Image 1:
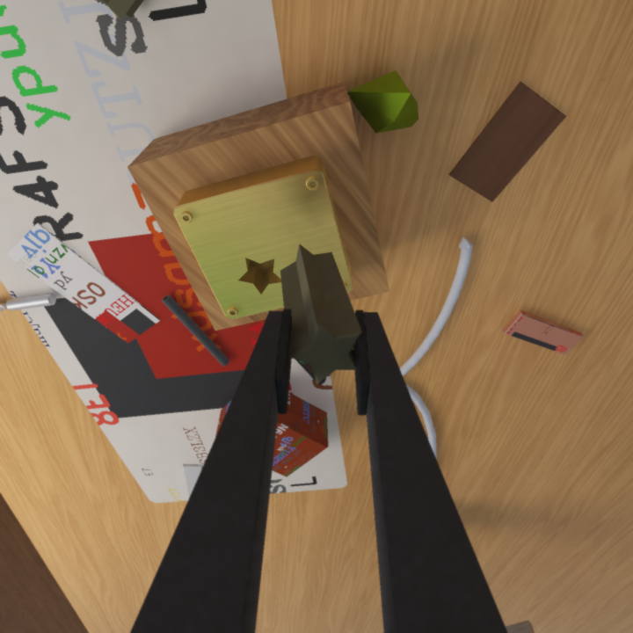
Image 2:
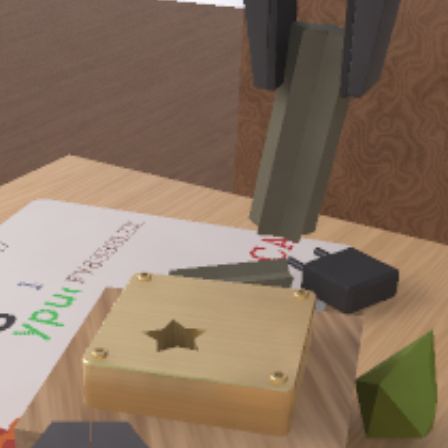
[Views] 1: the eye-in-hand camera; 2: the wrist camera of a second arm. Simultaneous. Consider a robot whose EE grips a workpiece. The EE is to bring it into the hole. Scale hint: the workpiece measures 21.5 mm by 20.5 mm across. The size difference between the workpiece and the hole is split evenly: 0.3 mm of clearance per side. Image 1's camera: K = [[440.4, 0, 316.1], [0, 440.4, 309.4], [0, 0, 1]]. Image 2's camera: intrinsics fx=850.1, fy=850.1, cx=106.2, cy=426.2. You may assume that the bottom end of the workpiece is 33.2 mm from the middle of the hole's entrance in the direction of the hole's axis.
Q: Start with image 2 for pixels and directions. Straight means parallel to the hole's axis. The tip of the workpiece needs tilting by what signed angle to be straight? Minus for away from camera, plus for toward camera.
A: -5°
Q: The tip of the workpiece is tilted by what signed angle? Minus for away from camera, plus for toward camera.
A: +5°
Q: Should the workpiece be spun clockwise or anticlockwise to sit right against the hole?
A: anticlockwise
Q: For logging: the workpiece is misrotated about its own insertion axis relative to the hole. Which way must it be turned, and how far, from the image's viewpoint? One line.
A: counterclockwise 15 degrees
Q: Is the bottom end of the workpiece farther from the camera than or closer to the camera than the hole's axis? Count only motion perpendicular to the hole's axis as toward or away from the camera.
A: Farther
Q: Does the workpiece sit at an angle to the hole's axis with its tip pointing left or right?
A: Left
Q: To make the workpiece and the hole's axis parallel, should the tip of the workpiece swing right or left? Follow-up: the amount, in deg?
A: 8° right
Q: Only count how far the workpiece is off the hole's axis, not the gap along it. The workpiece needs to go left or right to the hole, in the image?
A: Left
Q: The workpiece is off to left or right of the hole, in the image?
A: Right
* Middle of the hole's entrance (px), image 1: (260, 274)
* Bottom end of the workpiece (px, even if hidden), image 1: (308, 268)
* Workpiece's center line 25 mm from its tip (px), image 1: (315, 297)
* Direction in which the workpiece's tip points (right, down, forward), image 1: [-0.11, -0.49, 0.86]
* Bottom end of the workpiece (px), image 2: (279, 231)
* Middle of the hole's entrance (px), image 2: (175, 336)
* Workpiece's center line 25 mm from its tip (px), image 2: (299, 152)
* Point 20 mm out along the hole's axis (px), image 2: (176, 282)
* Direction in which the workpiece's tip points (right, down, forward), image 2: [-0.12, 0.83, 0.55]
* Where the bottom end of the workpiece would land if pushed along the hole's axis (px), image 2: (271, 321)
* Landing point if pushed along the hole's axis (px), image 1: (308, 229)
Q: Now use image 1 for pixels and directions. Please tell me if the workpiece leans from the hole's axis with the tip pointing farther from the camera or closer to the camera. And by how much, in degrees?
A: 8° farther
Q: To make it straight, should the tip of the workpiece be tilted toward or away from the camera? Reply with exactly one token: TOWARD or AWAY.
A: TOWARD
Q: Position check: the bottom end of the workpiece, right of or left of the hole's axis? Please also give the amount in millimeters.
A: 20.7 mm right
